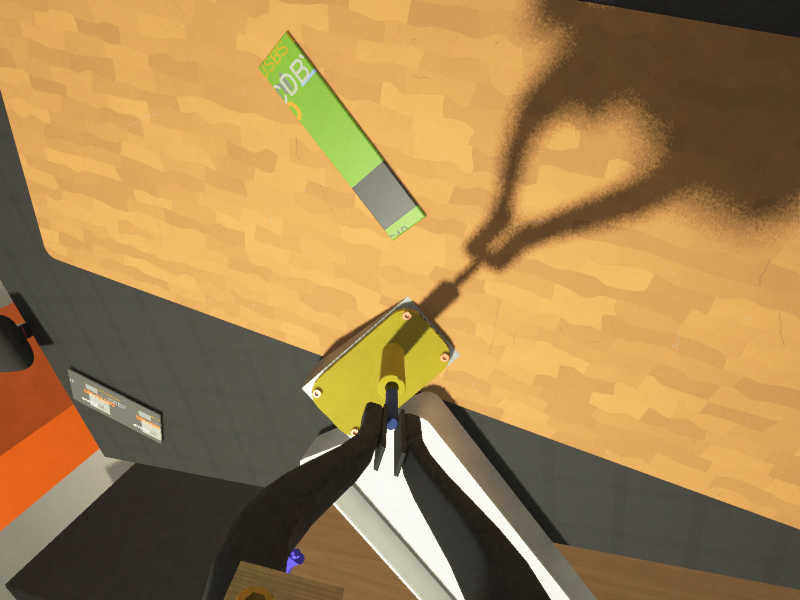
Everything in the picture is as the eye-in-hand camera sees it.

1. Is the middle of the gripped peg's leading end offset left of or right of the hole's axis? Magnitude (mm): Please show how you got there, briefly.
Tip at (391, 393), hole at (391, 387)
Gap along the axis ≈ 6.7 mm
Pushed straight in, it lands at (391, 387)
Its miss has a component of 0.0 px right
Scale that way ≈ 2.32 px/mm
Offset = 0.0 / 2.32 = 0.0 mm
Final answer: 0.0 mm
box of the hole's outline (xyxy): [385, 381, 398, 394]
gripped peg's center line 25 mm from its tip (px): (391, 420)
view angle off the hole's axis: 22 degrees
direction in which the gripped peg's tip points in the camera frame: [-0.01, -0.19, 0.98]
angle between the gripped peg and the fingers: 0 degrees
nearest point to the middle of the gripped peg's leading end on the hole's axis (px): (391, 393)
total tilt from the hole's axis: 0 degrees
